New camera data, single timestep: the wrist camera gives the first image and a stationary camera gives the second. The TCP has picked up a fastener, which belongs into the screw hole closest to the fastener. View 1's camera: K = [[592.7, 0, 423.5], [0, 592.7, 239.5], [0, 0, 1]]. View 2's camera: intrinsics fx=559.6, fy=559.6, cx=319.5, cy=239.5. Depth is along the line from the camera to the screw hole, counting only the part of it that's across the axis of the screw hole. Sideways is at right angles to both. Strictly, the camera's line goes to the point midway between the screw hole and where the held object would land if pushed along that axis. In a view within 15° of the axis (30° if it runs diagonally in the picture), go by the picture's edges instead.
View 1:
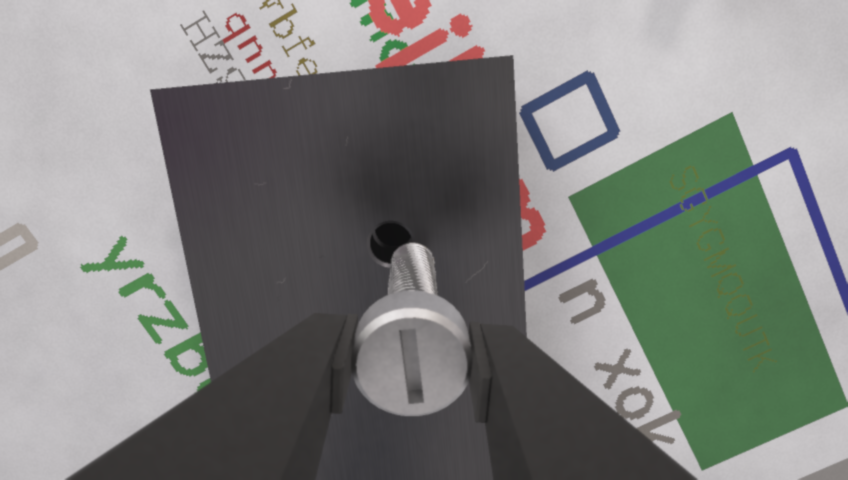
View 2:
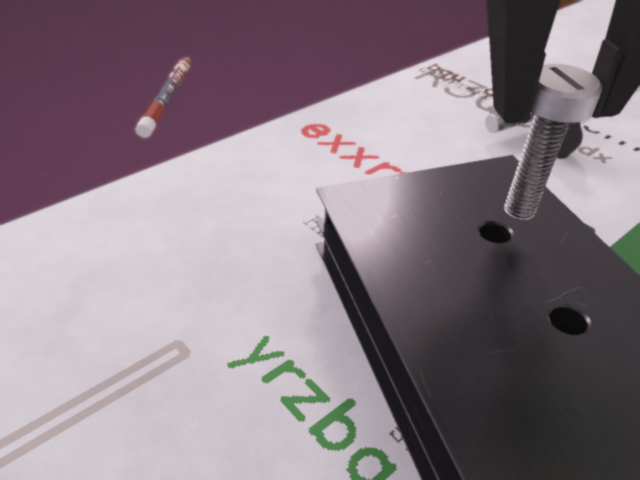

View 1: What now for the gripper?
Swing the fastener's rear end 2 degrees closer to the camera, pivoting on its tip. Move the fastener 6.7 mm left and 1.2 mm closer to the camera. Then guide it straight in.
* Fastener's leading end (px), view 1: [412, 262]
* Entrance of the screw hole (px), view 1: [391, 244]
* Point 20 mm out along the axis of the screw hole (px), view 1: [387, 265]
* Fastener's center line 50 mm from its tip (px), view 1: [412, 352]
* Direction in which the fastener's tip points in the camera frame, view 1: [-0.02, -0.31, 0.95]
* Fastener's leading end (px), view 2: [519, 211]
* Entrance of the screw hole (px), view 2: [495, 231]
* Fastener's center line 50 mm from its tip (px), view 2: [560, 93]
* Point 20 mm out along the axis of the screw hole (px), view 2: [506, 191]
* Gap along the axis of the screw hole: 11.0 mm
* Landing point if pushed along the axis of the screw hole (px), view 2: [512, 233]
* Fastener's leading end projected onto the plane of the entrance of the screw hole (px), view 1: [413, 251]

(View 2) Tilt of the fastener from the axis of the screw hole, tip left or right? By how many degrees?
Left, 2 degrees

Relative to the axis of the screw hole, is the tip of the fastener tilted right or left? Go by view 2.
Left
